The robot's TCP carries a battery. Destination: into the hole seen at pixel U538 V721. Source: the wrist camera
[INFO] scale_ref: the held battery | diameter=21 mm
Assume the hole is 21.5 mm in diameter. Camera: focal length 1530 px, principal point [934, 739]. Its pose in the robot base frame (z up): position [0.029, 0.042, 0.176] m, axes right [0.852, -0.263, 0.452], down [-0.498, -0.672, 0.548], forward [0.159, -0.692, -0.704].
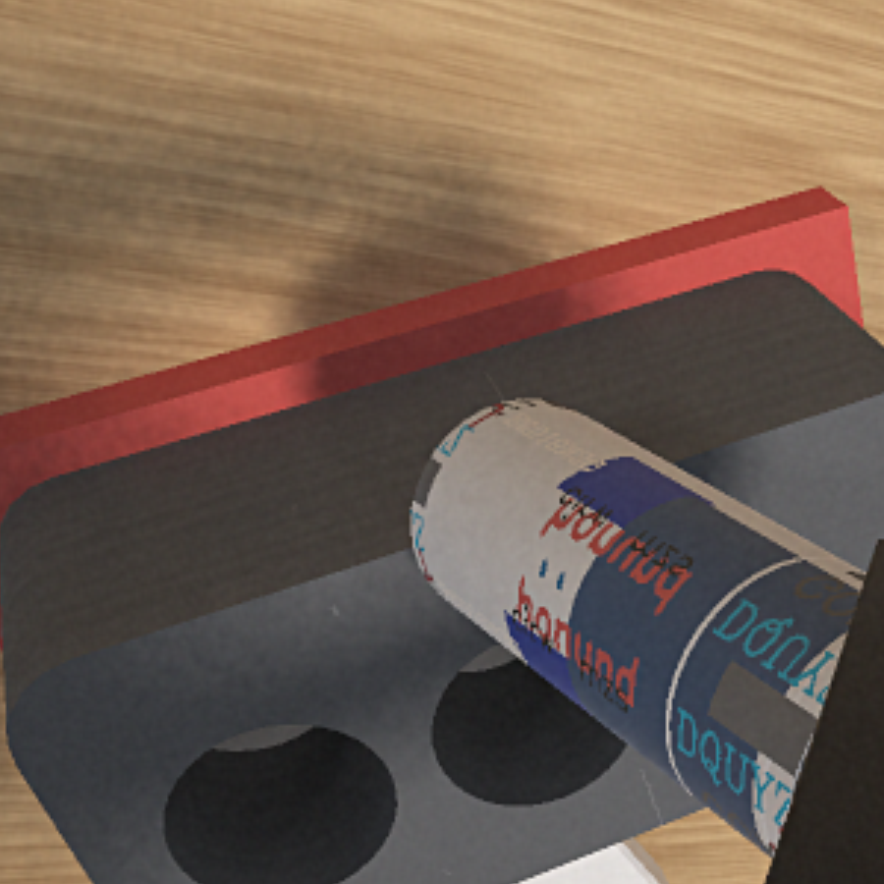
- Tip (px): [518, 510]
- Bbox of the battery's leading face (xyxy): [408, 397, 618, 616]
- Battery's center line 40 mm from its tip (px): [777, 684]
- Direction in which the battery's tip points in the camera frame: [-0.66, -0.42, 0.63]
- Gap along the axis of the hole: 3.8 mm
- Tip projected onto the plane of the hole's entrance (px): [508, 492]
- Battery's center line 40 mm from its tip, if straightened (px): [661, 752]

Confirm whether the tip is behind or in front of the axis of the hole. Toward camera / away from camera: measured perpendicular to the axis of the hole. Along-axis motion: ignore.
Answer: In front

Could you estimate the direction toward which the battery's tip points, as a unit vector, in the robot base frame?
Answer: [-0.25, 0.02, -0.97]

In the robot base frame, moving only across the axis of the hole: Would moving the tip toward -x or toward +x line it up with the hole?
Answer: -x

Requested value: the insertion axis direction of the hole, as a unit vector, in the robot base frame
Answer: [0.00, 0.00, -1.00]

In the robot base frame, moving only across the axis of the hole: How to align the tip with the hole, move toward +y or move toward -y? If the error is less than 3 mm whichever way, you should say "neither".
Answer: -y

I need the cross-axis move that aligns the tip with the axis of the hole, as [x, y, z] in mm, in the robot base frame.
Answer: [-9.2, -24.8, 0.0]
